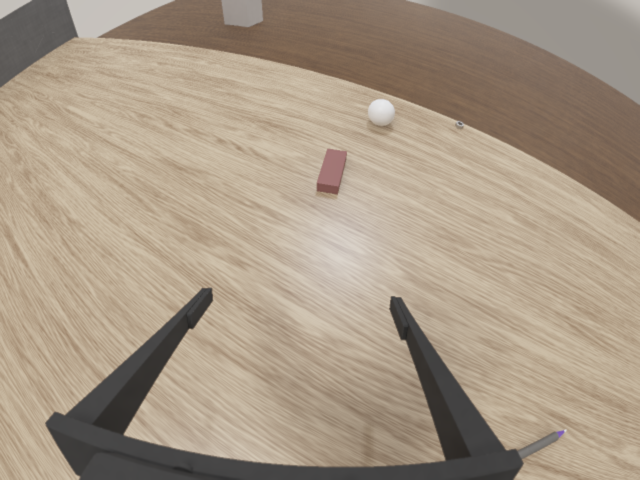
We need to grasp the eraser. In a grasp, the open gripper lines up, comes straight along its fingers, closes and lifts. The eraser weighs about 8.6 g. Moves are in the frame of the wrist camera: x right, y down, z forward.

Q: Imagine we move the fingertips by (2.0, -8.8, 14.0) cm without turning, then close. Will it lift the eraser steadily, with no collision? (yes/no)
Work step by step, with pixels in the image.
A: Open fingertips: (281, 174) and (378, 178)
Their height above the table: 0.8 cm
Way in: clear.
The fingers overlap it by 1.0 cm from their tips.
Width at the pads: 2.1 cm
Once gripped, the pads press on it about 5° from head-on.
Weight: about 8.6 g
Center of mass: (332, 170)
The pads can hold that.
Answer: yes
